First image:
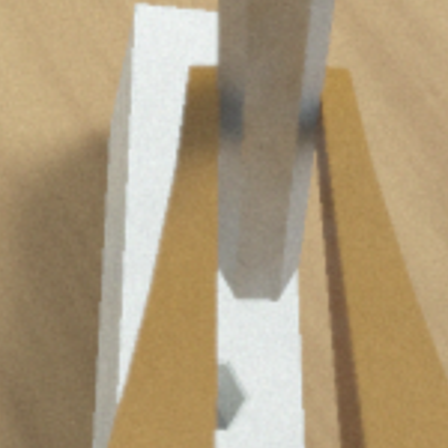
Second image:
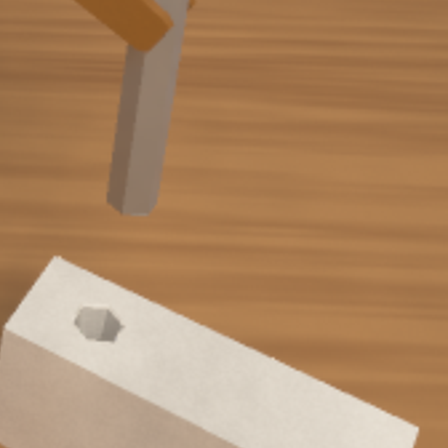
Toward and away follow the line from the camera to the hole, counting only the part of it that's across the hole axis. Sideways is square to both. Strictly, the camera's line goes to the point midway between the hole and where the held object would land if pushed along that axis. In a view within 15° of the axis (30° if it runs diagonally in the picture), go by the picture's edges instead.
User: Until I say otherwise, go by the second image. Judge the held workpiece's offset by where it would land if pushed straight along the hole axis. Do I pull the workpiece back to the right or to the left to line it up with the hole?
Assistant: left
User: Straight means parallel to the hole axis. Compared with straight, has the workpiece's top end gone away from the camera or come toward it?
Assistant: Away
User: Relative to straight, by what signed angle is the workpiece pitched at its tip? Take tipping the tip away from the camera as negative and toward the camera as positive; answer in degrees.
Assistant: +10.4°
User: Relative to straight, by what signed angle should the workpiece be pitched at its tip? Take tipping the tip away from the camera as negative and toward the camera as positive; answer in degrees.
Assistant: -10.4°
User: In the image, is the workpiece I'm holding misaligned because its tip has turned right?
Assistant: Yes
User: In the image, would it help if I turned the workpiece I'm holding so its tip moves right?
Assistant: No
